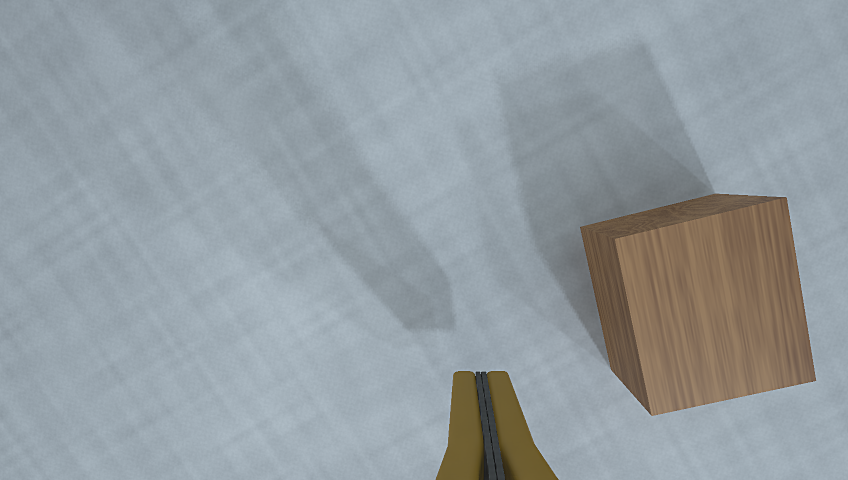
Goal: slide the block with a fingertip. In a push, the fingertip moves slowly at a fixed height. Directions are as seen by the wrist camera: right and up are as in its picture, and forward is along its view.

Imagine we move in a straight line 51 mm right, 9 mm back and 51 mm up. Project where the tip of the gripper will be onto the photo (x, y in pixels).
(668, 221)

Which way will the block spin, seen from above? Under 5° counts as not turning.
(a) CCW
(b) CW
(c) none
b

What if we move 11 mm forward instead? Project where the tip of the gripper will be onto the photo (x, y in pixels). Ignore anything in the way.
(476, 383)

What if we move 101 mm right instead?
(822, 394)

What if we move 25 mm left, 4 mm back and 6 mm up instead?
(396, 376)
